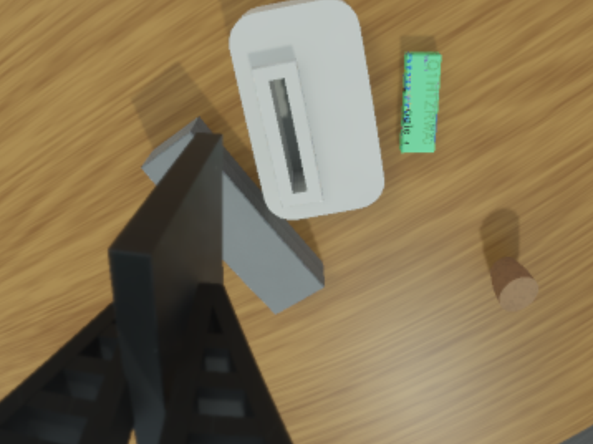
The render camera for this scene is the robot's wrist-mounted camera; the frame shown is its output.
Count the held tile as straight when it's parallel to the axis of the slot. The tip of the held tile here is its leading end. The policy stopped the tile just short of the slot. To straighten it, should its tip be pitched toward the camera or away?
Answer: Its tip should be pitched toward the camera.

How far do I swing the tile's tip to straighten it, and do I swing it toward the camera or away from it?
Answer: 3.3°, toward the camera

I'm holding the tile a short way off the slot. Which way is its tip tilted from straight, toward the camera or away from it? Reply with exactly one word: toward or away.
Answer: away

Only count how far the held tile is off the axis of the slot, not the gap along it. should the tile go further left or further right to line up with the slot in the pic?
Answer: further right

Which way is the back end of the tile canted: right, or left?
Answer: It's canted left.

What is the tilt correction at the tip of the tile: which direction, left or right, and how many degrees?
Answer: Left, 2.1°

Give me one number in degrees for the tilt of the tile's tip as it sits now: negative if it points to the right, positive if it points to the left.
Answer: -2.1°

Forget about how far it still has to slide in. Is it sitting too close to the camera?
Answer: Yes

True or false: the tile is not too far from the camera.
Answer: True

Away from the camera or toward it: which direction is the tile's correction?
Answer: Away from the camera.

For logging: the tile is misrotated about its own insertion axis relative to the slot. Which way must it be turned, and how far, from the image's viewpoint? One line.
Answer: counterclockwise 13.0 degrees

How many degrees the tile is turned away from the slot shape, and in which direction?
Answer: 13.0° clockwise
